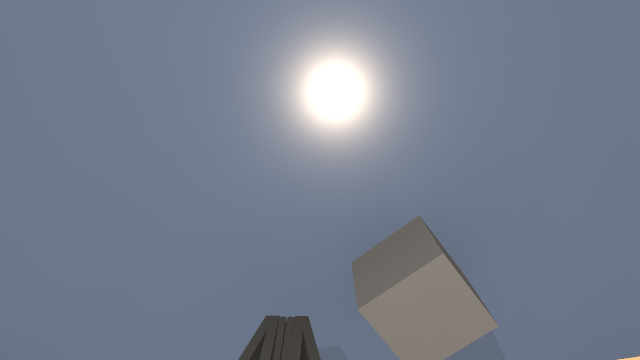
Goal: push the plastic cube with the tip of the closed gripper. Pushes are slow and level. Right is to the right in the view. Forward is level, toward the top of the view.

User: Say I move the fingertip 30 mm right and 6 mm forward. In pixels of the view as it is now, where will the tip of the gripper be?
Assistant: [393, 316]

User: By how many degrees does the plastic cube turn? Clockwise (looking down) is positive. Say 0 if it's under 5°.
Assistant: -10

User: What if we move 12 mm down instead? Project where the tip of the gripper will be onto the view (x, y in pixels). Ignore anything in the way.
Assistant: [290, 310]

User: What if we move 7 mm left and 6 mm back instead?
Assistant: [264, 352]
